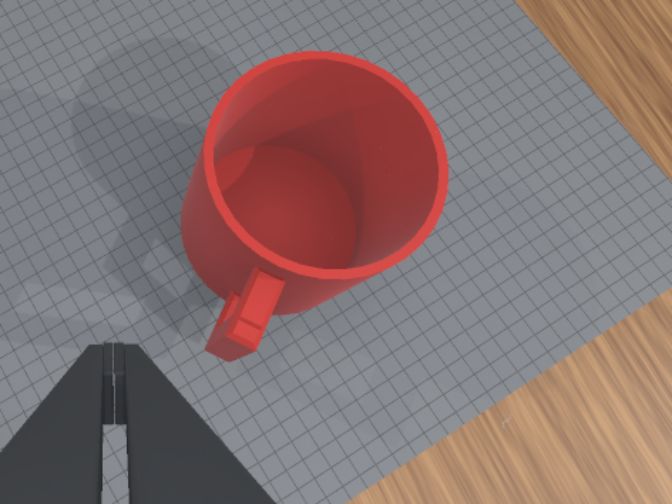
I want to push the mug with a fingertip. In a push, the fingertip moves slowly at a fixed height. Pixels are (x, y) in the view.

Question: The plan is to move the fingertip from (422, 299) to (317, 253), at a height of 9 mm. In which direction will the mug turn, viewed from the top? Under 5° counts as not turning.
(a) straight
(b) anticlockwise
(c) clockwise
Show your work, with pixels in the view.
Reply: In the view, it goes mostly left.
The center of mass is at (284, 214). Projected to the push's height, it's at (269, 231).
The push's line passes through the center of mass.
Pushing left, through the center of mass, slides it with almost no turn.
Answer: a
